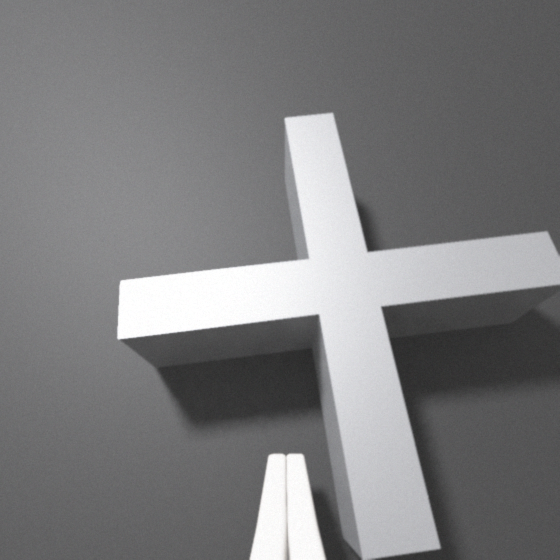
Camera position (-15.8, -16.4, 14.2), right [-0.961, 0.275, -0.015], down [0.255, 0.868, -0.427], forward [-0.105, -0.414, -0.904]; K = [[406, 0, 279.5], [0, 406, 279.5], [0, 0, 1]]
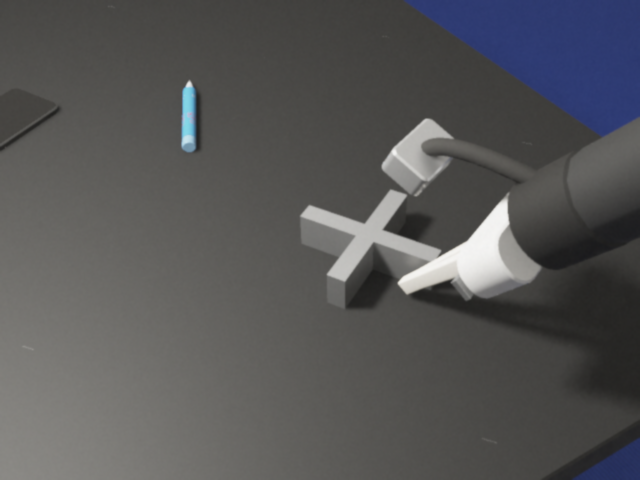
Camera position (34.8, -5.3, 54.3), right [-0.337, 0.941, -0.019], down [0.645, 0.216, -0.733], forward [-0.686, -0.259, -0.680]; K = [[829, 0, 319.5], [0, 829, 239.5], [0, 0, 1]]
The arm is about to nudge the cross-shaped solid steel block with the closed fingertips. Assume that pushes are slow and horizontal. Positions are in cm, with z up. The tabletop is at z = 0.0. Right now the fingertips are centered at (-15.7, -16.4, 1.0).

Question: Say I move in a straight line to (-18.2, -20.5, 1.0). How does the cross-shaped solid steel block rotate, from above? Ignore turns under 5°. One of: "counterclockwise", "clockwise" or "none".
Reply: none

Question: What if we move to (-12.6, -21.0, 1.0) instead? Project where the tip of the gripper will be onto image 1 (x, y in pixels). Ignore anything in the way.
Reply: (157, 355)

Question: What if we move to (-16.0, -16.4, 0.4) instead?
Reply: (295, 471)

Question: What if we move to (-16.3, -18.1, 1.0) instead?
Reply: (287, 410)
